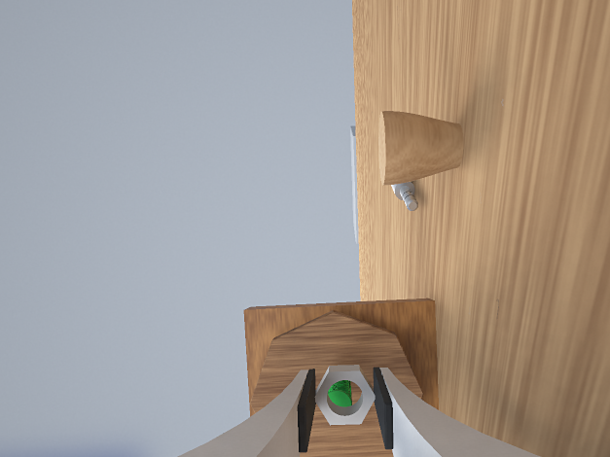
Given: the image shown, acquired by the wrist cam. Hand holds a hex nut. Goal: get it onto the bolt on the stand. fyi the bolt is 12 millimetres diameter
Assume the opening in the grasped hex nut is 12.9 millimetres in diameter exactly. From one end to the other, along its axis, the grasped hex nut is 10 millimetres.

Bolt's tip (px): [337, 404]
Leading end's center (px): [344, 390]
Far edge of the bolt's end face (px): [337, 419]
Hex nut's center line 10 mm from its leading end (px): [344, 397]
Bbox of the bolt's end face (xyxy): [322, 390, 351, 419]
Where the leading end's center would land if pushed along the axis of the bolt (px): [344, 386]
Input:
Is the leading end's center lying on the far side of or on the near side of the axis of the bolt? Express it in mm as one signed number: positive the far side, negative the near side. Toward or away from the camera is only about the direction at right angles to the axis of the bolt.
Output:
-7.1
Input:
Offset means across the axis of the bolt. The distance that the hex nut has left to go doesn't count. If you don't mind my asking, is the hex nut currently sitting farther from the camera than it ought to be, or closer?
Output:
closer
